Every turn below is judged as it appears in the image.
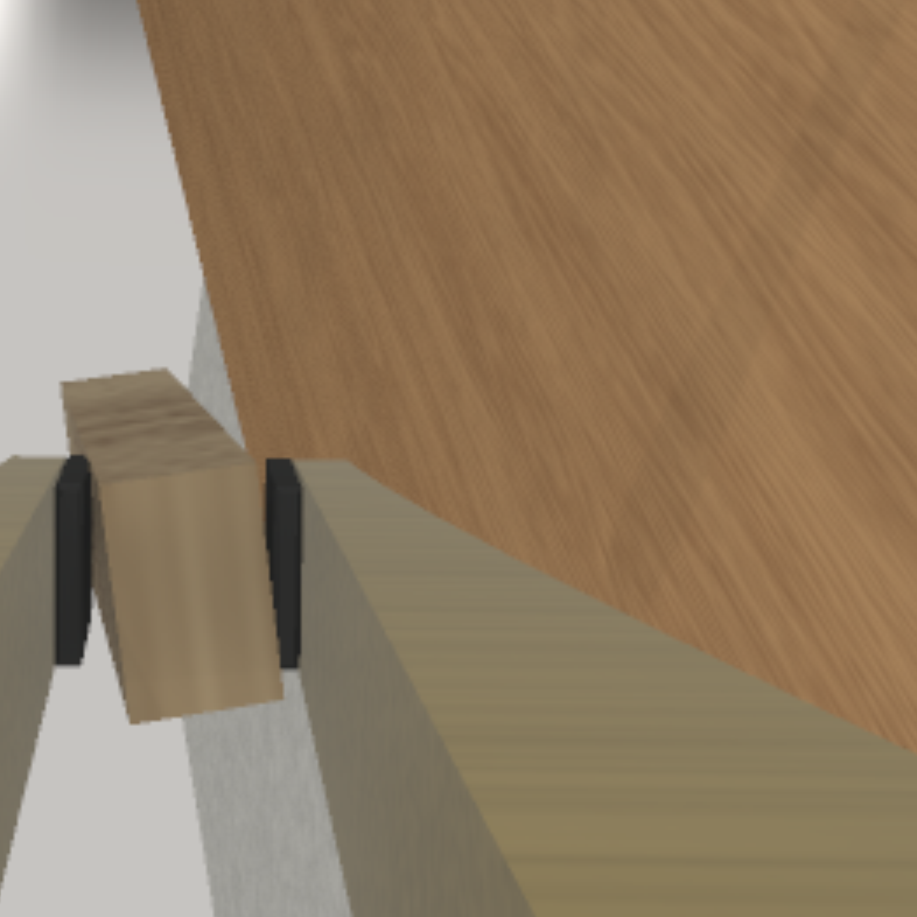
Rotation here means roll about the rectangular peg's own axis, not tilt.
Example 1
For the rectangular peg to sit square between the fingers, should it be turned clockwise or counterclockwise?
clockwise
